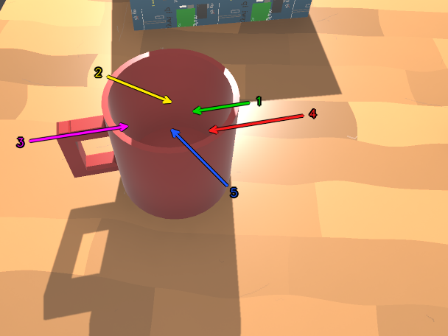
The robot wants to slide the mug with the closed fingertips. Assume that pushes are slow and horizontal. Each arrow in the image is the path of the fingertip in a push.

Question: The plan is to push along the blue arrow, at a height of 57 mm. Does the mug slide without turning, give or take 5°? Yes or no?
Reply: Yes
